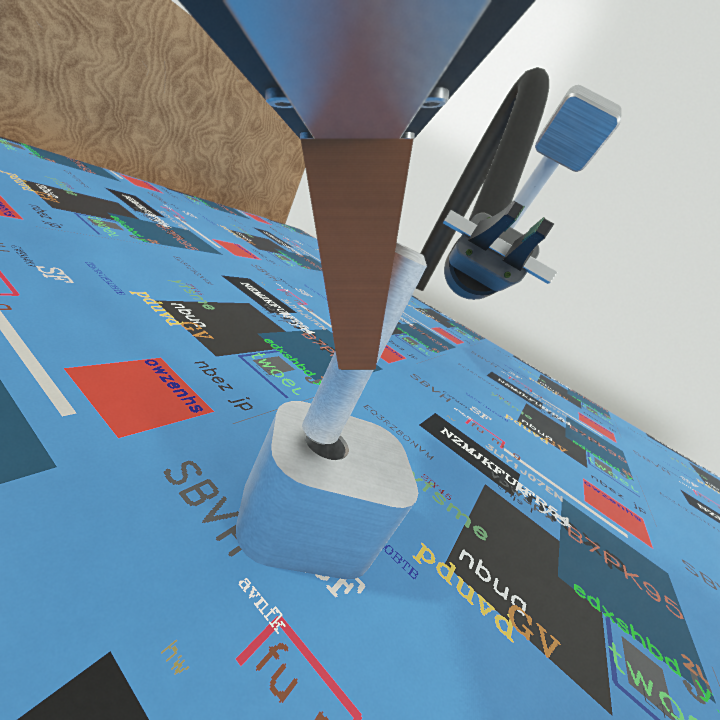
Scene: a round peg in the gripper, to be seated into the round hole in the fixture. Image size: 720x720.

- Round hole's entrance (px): (326, 442)
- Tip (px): (318, 435)
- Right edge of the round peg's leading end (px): (330, 440)
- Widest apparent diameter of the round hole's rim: 43 px
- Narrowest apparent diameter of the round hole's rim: 25 px
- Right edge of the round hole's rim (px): (346, 452)
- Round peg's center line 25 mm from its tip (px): (355, 358)
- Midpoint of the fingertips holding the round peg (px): (357, 358)
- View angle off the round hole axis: 55°
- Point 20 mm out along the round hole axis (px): (357, 384)
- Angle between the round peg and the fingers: 24°
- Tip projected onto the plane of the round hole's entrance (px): (316, 438)
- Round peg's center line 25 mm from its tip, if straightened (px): (356, 359)
